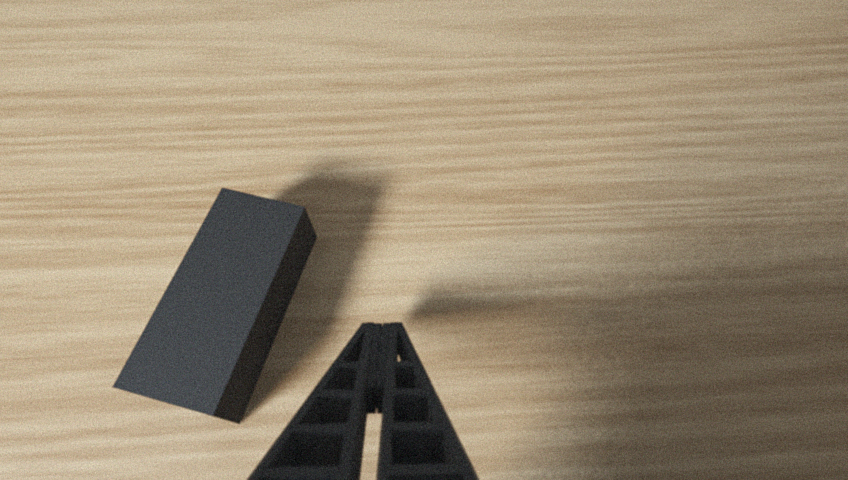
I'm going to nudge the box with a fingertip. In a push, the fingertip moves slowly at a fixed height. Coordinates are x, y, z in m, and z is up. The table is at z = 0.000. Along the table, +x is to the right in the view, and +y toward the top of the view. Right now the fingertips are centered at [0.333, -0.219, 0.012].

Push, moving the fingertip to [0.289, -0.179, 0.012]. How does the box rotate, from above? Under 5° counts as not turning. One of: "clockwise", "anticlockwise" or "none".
anticlockwise

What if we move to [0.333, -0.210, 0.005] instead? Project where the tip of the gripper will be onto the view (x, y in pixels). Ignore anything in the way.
[385, 313]

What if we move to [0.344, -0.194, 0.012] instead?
[418, 262]

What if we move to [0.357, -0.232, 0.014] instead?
[462, 376]

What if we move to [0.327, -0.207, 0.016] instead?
[366, 293]

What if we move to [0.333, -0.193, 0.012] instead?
[385, 259]
